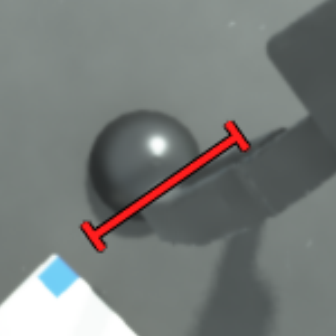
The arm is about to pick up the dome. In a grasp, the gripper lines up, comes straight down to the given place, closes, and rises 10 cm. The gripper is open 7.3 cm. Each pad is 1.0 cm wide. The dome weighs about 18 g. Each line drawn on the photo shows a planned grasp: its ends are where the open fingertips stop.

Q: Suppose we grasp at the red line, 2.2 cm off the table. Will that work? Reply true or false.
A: false
